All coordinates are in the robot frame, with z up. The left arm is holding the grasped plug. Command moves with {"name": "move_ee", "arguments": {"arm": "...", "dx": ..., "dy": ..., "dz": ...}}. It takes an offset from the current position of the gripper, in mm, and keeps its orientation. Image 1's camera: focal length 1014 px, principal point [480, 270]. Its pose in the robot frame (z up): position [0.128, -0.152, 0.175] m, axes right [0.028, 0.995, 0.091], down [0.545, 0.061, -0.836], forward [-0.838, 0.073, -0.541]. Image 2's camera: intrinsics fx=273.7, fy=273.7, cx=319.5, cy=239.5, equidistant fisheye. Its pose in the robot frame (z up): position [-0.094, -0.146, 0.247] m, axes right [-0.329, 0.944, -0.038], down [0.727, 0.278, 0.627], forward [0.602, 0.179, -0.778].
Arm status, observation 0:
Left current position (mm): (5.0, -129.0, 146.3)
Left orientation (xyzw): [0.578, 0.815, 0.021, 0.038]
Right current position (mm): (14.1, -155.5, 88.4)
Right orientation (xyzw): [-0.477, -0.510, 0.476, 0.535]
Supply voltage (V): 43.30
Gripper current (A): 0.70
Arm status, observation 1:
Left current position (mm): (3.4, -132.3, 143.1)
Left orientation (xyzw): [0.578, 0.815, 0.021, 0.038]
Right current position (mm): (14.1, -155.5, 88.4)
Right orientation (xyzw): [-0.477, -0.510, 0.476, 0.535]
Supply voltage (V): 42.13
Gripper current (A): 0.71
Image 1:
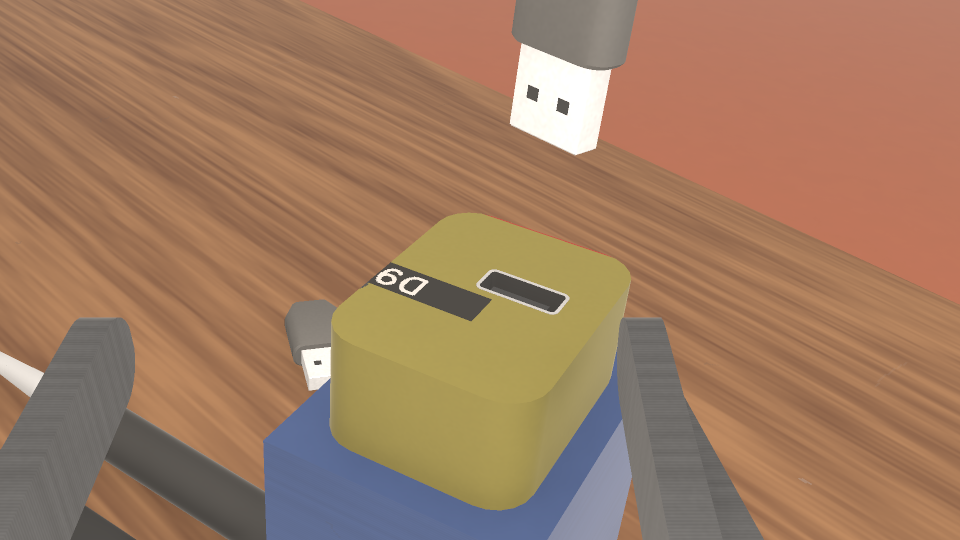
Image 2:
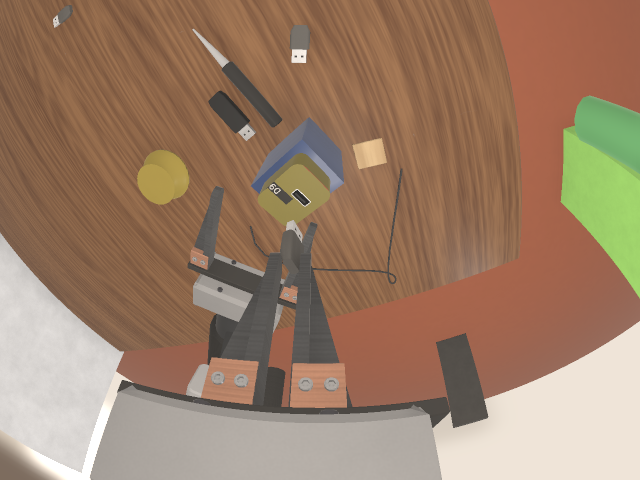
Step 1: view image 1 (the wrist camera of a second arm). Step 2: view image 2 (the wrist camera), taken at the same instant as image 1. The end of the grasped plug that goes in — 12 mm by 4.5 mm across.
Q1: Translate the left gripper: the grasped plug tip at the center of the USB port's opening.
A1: {"name": "move_ee", "arguments": {"arm": "left", "dx": -4.8, "dy": -0.4, "dz": -28.5}}
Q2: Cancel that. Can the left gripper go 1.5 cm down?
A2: {"name": "move_ee", "arguments": {"arm": "left", "dx": 0.0, "dy": 0.0, "dz": -15.0}}
